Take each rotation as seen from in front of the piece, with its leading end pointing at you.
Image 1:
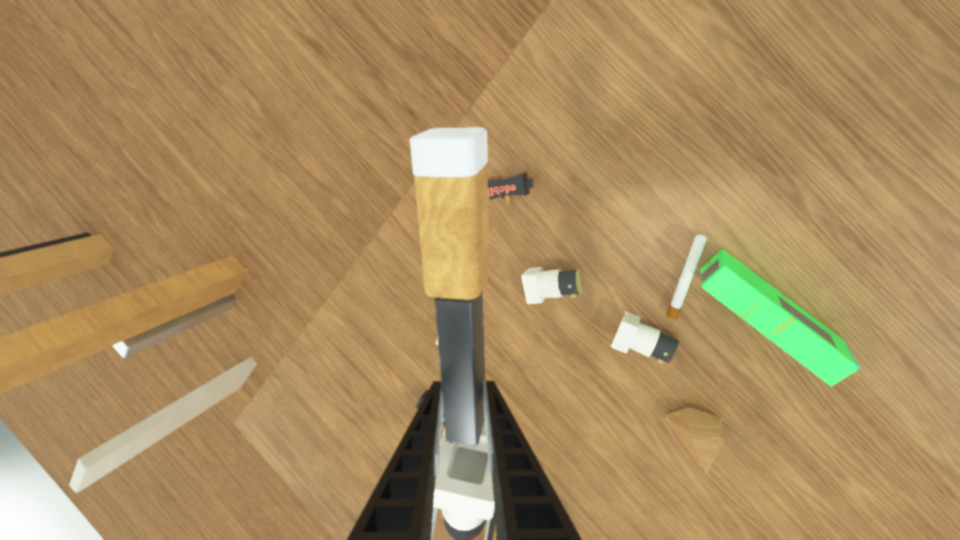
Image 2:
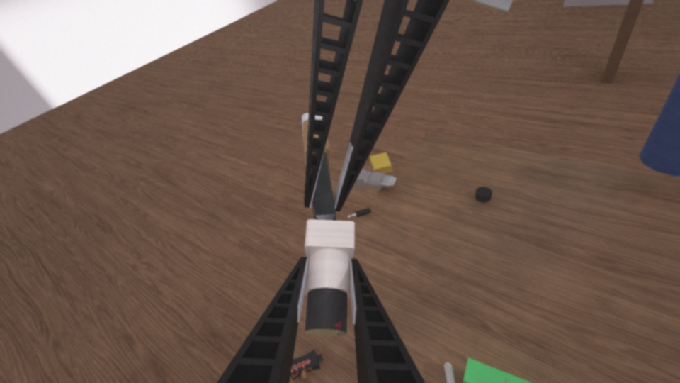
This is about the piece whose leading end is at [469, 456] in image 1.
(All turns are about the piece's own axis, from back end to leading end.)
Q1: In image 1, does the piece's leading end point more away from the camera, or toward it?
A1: toward
